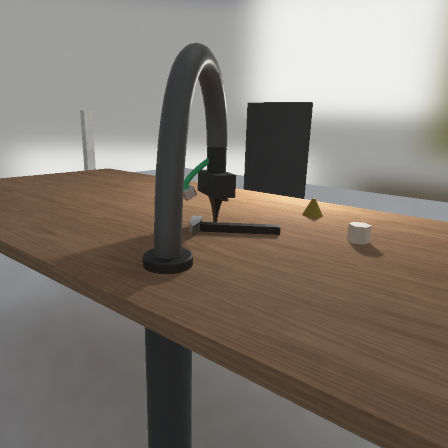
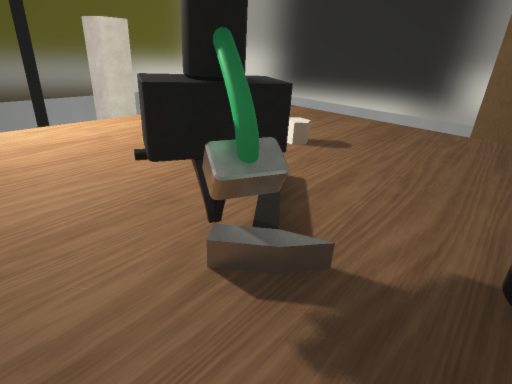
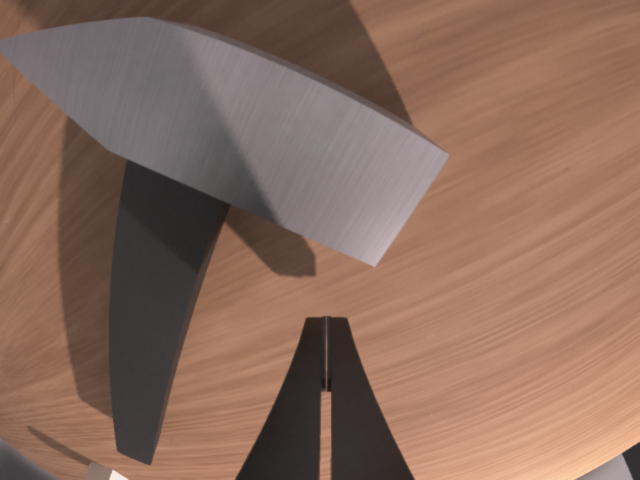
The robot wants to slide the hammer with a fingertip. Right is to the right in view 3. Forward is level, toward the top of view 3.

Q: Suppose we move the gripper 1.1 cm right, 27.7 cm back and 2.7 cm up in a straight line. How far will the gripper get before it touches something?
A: All the way
